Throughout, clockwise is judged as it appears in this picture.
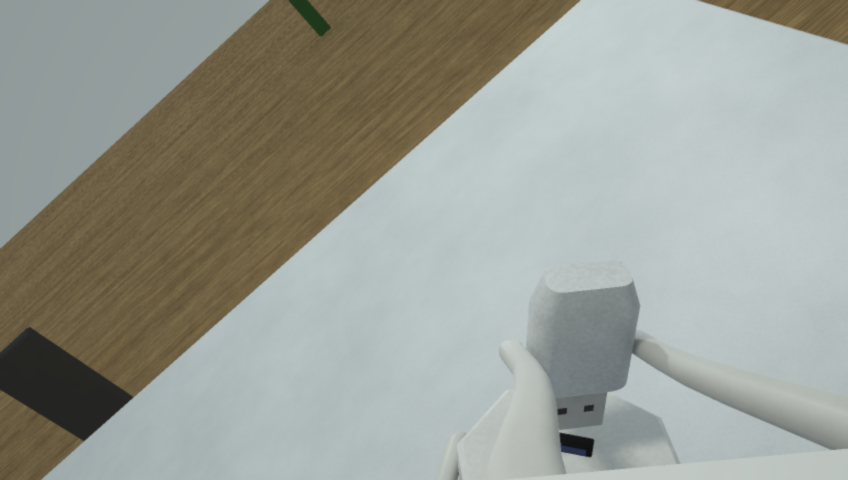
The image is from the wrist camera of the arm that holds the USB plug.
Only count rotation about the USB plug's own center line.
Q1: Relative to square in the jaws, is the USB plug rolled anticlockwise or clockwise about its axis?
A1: Anticlockwise
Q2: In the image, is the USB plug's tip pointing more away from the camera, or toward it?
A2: Away
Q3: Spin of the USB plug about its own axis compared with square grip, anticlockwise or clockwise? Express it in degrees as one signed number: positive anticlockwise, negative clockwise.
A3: 2
